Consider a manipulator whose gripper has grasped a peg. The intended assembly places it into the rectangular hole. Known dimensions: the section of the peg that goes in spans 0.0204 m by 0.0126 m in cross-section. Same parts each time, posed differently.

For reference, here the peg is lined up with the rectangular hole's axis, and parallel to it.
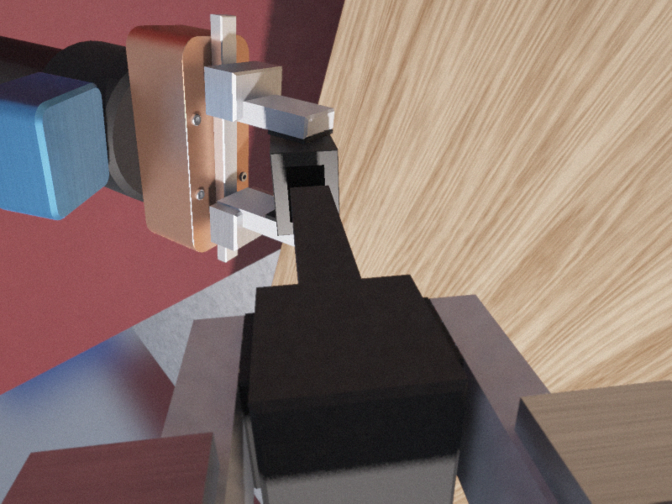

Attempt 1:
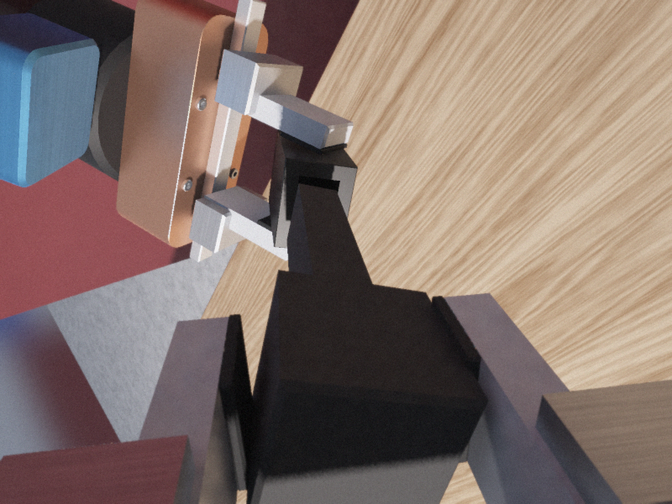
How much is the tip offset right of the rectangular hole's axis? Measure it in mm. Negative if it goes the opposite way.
-2.0
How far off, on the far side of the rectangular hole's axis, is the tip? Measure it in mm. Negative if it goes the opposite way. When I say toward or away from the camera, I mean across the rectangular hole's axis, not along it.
-0.7
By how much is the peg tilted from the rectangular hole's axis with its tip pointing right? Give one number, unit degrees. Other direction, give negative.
2
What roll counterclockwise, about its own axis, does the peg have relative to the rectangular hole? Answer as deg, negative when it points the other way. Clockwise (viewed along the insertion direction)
-3
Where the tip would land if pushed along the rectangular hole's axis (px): (308, 208)

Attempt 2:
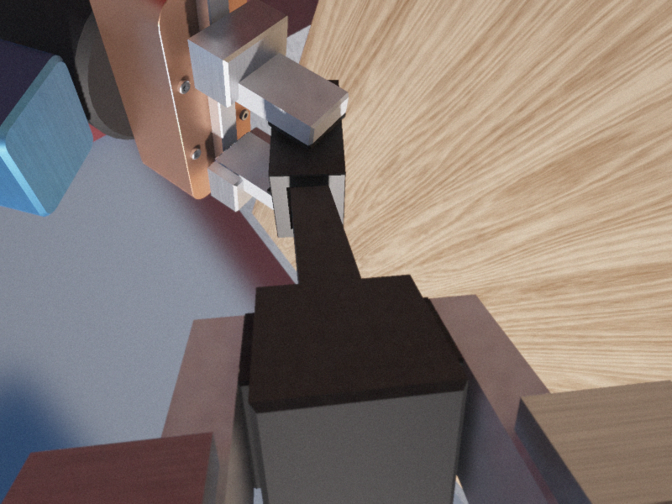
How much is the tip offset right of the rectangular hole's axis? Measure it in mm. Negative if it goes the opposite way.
0.6
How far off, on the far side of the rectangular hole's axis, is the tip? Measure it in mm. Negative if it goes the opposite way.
-3.3
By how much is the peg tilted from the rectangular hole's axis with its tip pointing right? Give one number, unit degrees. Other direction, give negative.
-4
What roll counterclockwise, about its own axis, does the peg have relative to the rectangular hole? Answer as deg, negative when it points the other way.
0
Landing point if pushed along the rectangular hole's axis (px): (310, 202)

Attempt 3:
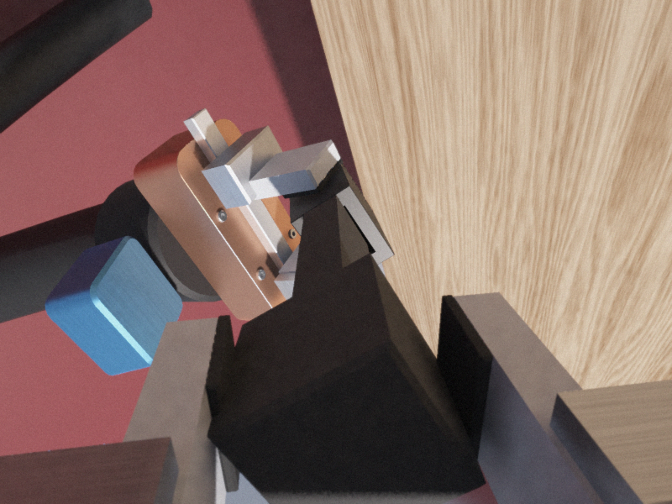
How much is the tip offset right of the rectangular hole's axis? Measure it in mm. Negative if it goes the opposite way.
-1.8
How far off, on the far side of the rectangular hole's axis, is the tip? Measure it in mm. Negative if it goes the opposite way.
-7.9
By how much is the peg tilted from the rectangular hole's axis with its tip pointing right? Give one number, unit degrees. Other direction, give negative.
4
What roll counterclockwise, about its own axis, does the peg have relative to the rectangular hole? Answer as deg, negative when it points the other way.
-1
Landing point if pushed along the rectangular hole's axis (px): (333, 221)

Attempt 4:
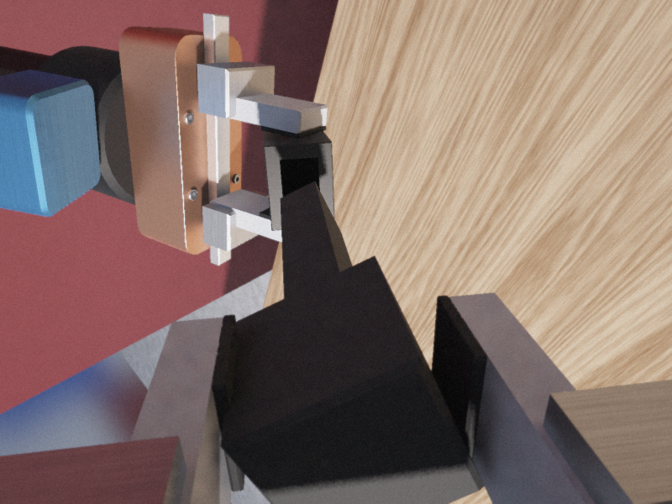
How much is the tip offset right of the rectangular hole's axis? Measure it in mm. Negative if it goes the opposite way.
0.9
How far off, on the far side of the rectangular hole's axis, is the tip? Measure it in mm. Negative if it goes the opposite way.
4.0
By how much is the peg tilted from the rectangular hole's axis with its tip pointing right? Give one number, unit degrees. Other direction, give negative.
2
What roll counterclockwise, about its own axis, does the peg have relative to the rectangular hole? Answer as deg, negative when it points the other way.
24
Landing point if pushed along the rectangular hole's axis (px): (306, 197)

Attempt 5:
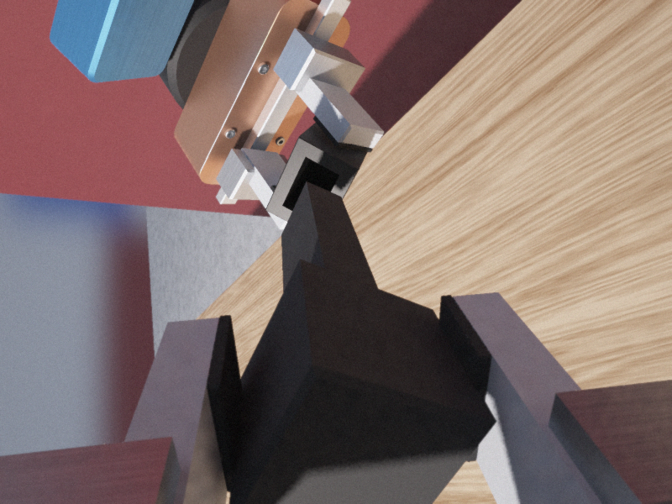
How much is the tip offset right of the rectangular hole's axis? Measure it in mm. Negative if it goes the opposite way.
5.0
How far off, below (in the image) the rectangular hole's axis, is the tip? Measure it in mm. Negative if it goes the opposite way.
1.3
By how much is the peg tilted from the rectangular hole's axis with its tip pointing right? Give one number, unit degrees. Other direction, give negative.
-17
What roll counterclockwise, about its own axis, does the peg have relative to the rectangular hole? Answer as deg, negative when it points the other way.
0
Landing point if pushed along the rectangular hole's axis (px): (323, 194)

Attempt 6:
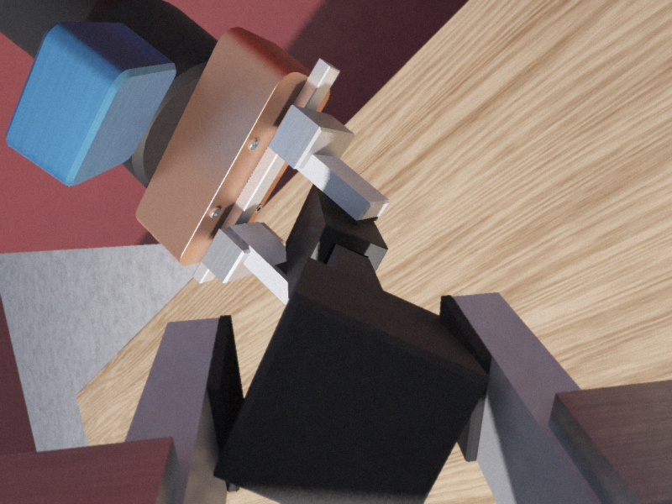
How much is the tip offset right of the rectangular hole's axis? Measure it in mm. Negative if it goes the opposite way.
0.7
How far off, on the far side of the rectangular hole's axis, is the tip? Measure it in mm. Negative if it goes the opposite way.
-1.7
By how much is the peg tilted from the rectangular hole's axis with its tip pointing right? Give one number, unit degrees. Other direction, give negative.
3
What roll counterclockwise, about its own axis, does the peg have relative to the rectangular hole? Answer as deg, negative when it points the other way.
0
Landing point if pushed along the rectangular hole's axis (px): (338, 270)

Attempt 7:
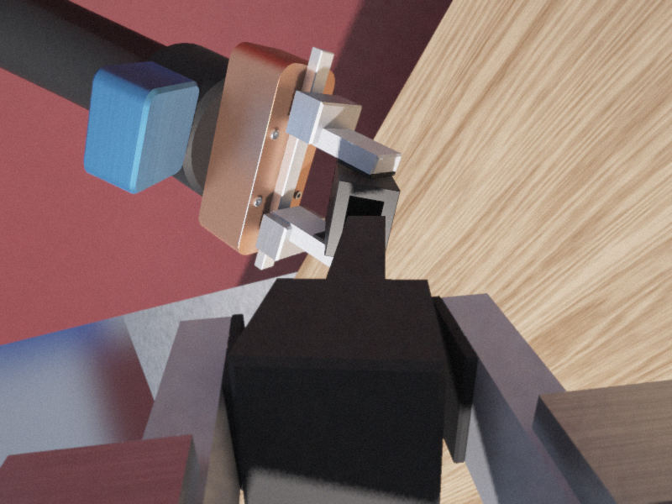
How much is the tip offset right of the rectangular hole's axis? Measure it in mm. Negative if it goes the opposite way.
0.5
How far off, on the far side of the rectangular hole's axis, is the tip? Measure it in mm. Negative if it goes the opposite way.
-2.3
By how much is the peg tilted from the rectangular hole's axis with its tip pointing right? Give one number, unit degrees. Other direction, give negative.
6
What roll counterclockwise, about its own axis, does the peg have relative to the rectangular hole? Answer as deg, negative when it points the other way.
12
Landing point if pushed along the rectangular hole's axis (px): (361, 218)
